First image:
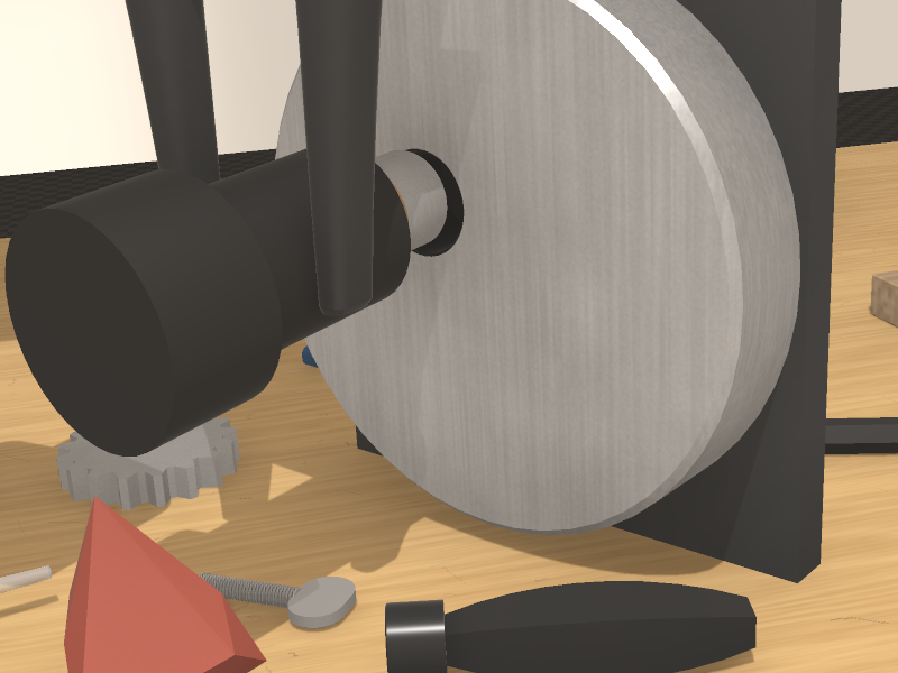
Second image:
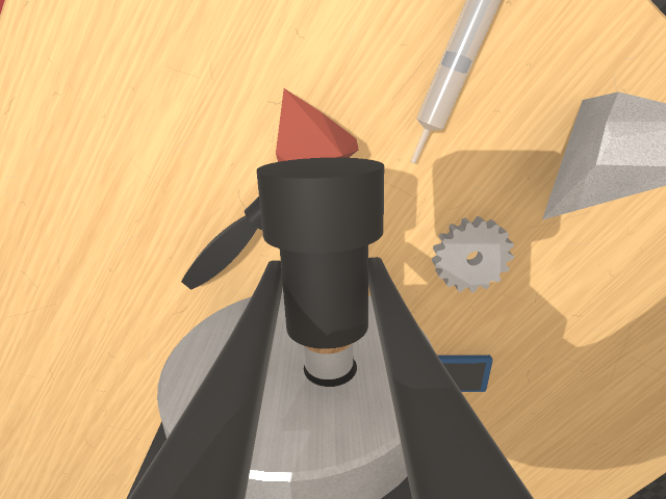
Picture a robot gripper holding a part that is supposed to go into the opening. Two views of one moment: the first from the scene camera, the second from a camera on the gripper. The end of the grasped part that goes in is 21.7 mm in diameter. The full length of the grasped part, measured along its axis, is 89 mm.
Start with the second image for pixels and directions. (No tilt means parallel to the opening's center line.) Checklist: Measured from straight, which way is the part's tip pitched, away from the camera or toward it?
The tip is pitched 4° toward the camera.
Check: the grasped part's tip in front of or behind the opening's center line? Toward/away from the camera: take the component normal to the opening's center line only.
In front
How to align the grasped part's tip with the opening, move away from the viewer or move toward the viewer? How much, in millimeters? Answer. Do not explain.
Away, 2.4 mm
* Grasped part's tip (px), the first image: (411, 196)
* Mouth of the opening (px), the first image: (421, 203)
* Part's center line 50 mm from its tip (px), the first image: (245, 267)
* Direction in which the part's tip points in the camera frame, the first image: [0.64, -0.35, 0.69]
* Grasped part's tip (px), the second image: (329, 364)
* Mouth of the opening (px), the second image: (330, 367)
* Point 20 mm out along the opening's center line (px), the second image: (328, 331)
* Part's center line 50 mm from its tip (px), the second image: (324, 262)
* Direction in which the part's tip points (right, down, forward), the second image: [0.03, 0.94, 0.35]
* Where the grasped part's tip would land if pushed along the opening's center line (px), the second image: (329, 371)
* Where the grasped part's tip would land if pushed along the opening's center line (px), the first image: (422, 192)
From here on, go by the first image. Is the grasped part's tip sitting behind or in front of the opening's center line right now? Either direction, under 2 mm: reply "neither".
neither
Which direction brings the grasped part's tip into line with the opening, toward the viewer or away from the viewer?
Away
